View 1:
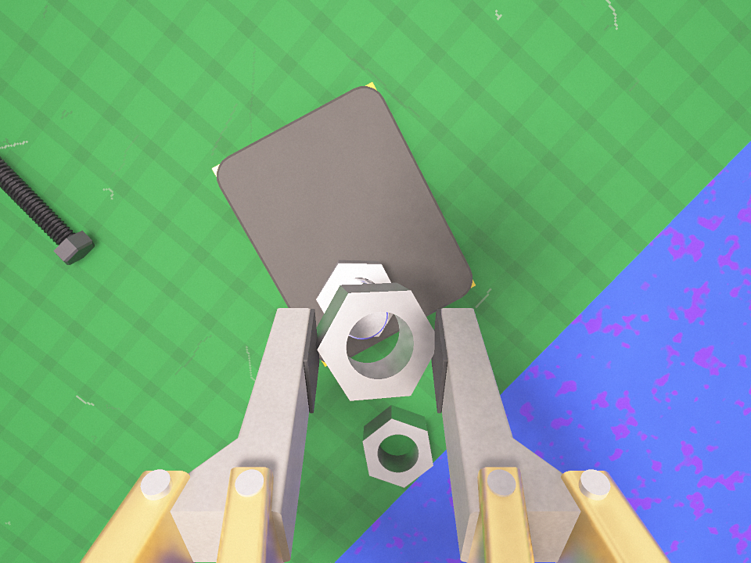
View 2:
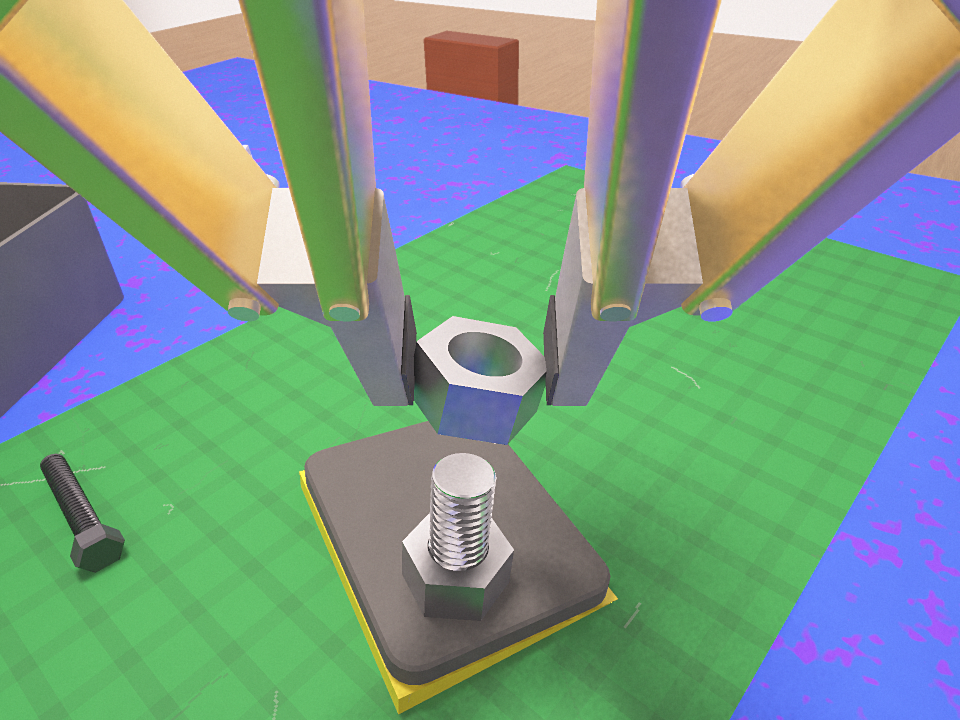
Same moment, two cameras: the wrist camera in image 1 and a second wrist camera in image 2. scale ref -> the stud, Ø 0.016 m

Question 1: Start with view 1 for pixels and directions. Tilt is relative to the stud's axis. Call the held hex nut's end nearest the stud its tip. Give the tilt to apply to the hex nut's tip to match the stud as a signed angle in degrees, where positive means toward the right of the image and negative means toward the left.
+8.0°
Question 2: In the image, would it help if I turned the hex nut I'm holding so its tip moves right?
Yes
